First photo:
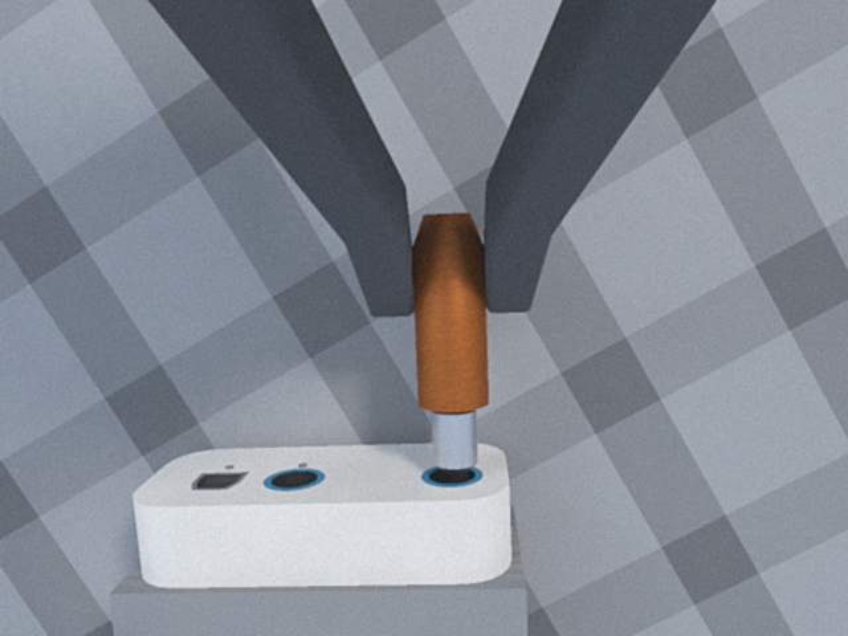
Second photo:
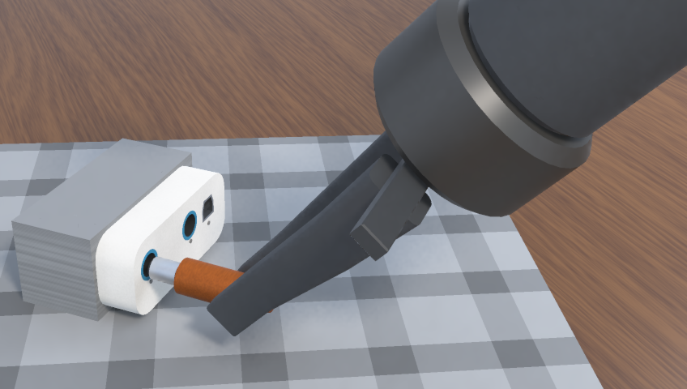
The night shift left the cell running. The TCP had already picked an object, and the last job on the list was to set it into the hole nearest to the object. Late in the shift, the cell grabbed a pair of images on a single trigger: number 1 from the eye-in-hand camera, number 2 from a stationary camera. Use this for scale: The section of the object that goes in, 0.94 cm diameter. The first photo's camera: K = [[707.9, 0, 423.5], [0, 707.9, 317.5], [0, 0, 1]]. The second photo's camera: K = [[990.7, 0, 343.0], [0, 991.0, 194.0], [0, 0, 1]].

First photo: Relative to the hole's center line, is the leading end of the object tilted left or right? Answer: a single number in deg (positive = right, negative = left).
0
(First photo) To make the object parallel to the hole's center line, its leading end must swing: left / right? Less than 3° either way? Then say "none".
none
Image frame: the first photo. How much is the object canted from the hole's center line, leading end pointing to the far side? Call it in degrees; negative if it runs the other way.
-1
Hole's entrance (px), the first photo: (451, 475)
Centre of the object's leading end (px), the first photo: (455, 467)
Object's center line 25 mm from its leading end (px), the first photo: (451, 350)
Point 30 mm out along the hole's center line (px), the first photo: (445, 335)
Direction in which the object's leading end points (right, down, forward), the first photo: [0.04, 0.99, 0.12]
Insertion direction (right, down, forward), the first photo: [0.05, 0.99, 0.15]
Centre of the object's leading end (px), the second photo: (152, 266)
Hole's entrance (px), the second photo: (149, 264)
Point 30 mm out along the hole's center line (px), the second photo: (216, 281)
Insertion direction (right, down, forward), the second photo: [-0.94, -0.20, 0.29]
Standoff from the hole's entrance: 2 mm
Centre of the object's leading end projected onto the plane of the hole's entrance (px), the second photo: (148, 266)
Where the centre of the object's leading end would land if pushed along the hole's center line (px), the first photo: (456, 475)
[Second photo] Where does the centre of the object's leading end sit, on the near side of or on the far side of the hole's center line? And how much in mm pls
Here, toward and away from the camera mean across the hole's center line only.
Near side, 1 mm
